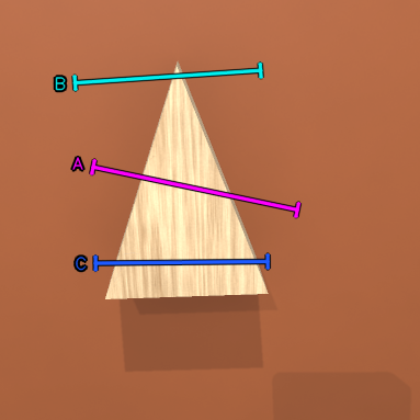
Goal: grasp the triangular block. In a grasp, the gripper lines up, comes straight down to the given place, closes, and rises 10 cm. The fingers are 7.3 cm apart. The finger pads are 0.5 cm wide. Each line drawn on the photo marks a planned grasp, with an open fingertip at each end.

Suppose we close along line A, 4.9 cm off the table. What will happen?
The fingers miss it, and close on air.
